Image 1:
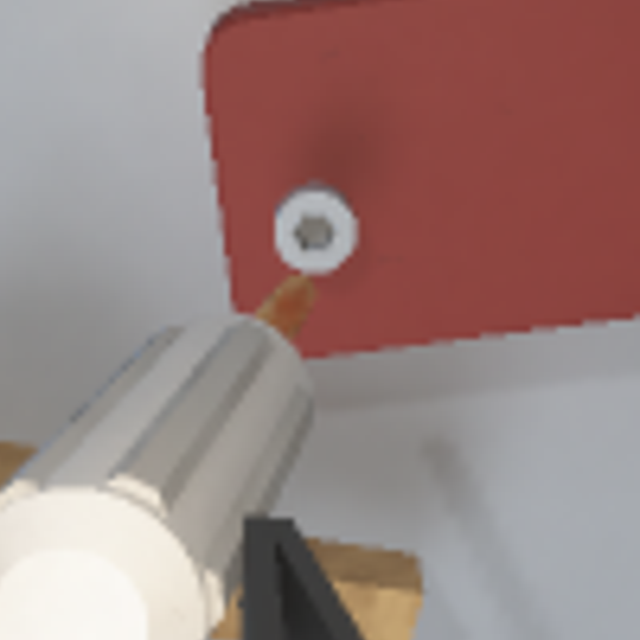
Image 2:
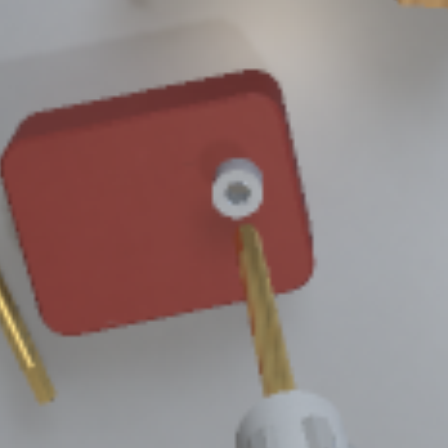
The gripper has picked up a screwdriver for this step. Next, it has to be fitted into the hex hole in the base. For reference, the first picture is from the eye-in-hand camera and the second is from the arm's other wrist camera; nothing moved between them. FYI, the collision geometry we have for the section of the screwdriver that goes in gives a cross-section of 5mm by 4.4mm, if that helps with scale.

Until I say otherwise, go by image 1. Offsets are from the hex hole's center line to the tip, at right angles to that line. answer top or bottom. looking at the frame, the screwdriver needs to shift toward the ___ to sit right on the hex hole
top
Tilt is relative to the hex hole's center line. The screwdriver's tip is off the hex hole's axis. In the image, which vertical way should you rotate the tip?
Up
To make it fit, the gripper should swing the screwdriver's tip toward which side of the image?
Left
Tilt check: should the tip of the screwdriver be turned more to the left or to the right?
left
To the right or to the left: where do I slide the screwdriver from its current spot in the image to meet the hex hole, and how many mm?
To the right, 2.4 mm
